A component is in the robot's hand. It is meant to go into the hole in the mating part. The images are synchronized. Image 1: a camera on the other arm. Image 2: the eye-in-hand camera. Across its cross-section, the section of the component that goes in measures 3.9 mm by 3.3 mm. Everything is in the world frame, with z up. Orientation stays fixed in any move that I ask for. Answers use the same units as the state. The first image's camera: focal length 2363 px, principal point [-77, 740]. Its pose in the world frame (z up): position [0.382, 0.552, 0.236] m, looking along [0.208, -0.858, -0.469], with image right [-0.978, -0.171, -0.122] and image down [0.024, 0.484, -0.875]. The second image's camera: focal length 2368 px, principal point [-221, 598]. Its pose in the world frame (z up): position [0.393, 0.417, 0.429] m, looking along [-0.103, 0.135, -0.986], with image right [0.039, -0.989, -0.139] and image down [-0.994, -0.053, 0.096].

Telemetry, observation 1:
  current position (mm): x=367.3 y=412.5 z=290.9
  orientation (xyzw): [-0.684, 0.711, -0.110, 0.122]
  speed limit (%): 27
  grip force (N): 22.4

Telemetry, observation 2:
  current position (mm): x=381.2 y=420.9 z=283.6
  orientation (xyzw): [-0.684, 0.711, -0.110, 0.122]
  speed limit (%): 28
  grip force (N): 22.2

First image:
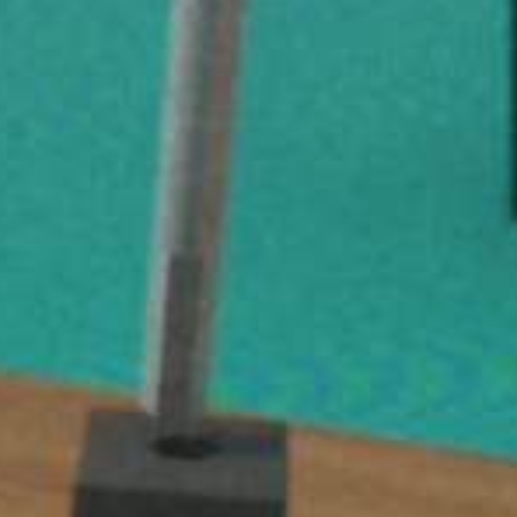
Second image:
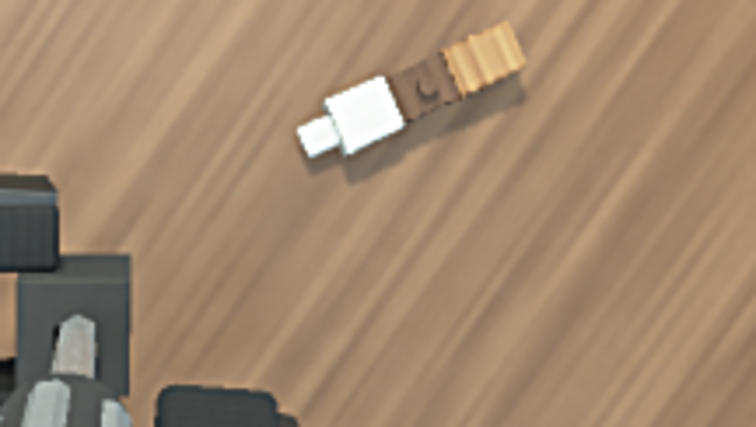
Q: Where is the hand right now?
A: x=381.2 y=420.9 z=283.6
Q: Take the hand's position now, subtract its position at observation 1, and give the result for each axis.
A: x=13.9 y=8.4 z=-7.3
